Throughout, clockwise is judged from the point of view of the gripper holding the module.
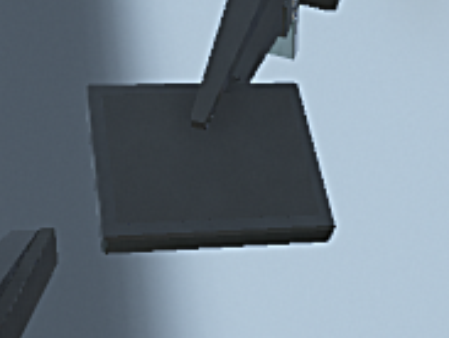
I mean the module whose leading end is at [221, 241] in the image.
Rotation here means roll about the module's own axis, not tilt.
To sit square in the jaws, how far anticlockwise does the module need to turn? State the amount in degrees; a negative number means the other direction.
-12
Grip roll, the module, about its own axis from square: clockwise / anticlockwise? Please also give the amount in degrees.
anticlockwise, 12°
